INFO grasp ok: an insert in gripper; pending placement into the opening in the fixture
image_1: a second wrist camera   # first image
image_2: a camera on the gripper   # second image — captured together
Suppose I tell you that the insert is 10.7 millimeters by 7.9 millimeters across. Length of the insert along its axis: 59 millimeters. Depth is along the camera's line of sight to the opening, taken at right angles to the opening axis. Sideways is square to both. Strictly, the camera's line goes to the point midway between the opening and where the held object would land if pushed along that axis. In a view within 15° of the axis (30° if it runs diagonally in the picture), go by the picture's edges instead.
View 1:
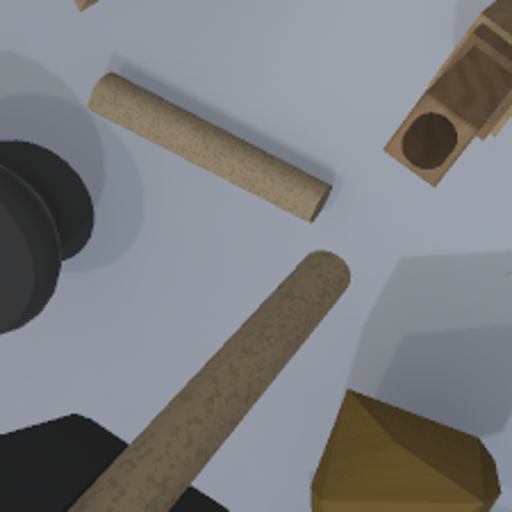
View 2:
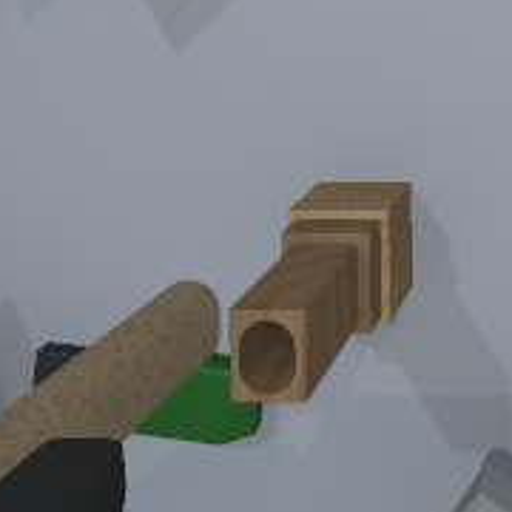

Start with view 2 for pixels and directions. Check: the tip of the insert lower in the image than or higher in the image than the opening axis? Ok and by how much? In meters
0.0158 m higher
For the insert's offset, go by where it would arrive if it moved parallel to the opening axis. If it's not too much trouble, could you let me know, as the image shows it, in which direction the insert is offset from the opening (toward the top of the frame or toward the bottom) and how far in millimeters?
Toward the top of the frame, 15.8 mm
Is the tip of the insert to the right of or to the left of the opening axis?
Left
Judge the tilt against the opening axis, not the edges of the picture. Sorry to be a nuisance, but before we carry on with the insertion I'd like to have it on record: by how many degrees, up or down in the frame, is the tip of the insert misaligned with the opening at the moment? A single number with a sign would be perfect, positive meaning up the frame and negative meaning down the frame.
-2.6°
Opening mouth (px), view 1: (429, 141)
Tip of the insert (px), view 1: (321, 279)
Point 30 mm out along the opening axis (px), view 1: (358, 219)
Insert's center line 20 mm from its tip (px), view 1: (249, 362)
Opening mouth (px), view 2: (267, 357)
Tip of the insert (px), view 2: (189, 322)
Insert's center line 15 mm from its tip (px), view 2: (132, 370)
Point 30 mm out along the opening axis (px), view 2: (180, 465)
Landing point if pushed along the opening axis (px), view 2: (260, 253)
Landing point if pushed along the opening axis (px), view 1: (384, 206)
